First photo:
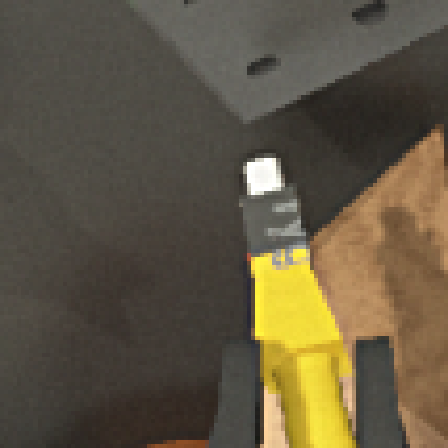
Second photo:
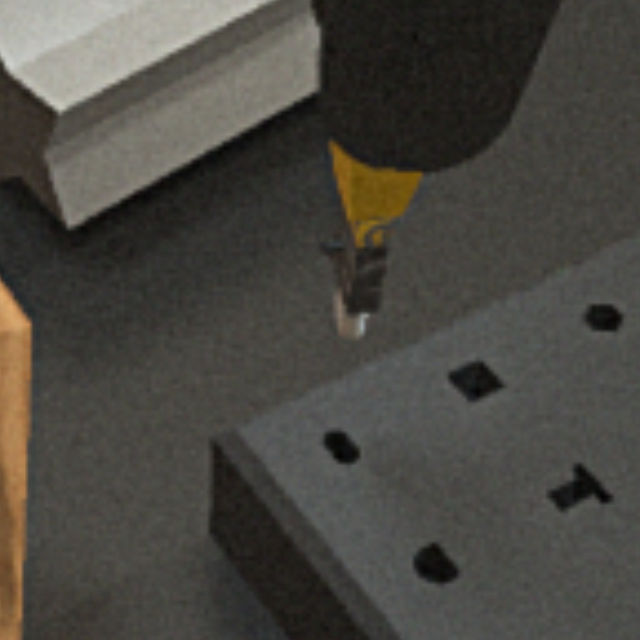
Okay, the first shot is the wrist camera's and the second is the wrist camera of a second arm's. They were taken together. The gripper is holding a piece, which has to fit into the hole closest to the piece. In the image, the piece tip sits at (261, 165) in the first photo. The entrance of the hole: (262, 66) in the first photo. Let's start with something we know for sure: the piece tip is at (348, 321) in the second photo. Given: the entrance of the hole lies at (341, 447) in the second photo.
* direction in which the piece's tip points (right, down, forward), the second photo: [-0.01, 0.48, 0.88]
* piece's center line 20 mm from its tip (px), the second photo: (368, 190)
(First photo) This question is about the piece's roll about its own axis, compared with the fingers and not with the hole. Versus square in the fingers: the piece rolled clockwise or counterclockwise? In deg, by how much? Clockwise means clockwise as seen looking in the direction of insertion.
Hard to tell from this view: somewhere between 2.0° counterclockwise and 34.0° counterclockwise. I'd look again from closer, or from another side.
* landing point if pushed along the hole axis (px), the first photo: (254, 69)
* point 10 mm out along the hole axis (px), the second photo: (347, 388)
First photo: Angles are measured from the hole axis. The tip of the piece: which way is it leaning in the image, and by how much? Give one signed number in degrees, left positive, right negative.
5.3°
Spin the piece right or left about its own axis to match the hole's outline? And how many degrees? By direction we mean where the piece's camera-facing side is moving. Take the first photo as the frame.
Can't tell exactly from this view: probably between 44.0° left and 12.0° left. I'd look again from closer, or from another side.
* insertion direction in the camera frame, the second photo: [0.01, 0.56, 0.83]
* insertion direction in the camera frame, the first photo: [-0.08, -0.61, 0.79]
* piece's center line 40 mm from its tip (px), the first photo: (315, 417)
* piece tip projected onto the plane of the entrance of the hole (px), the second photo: (335, 438)
